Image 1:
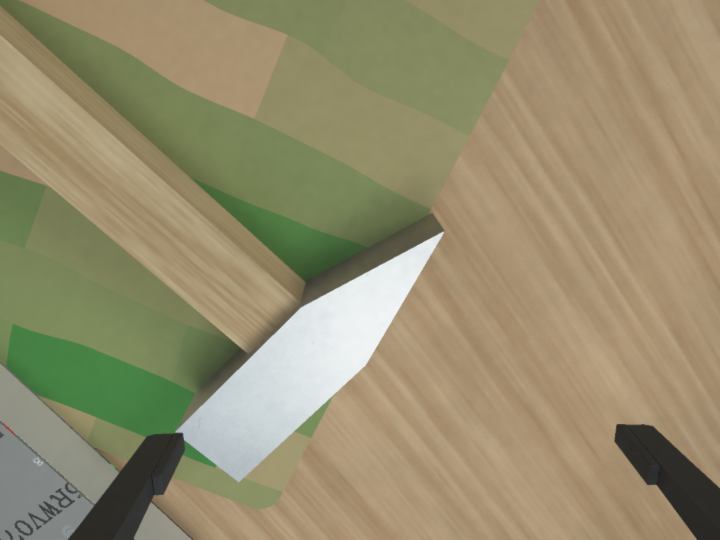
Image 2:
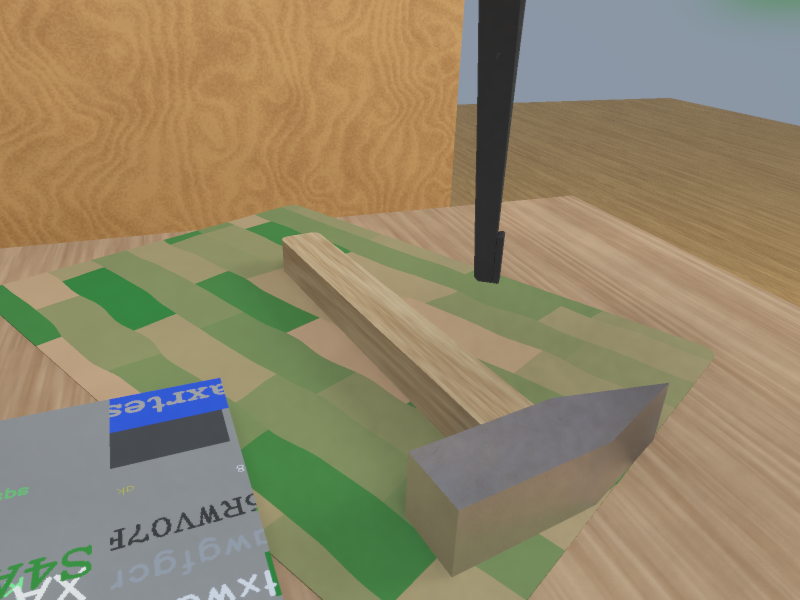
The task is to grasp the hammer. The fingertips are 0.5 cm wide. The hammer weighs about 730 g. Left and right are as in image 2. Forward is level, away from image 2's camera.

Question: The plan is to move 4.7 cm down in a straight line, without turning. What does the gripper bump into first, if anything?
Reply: Nothing
